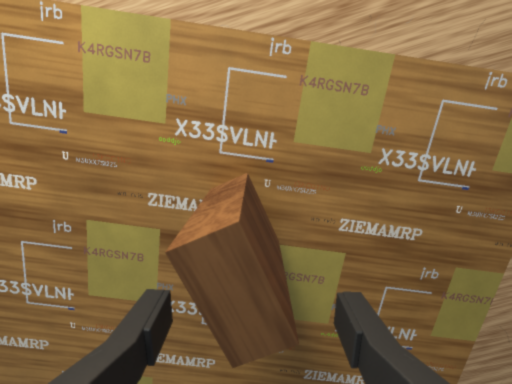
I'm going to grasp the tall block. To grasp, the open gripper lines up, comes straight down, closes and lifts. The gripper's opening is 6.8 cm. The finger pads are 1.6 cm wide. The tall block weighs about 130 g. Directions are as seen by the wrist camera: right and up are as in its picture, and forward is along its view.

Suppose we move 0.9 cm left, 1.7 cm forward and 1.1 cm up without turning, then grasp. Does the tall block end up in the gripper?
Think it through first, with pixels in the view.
Open fingertips: (165, 266) and (305, 268)
Their height above the table: 8.7 cm
Way in: clear.
The fingers overlap it by 1.9 cm from their tips.
Width at the pads: 4.1 cm
Once gripped, the pads press on it about 10° from head-on.
Weight: about 130 g
Center of mass: (242, 244), 0.6 cm horizontally from the middle of where it's gripped
The pads can hold that.
Answer: Yes.

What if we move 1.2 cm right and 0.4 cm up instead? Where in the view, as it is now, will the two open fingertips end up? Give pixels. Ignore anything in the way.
(201, 296) and (364, 298)
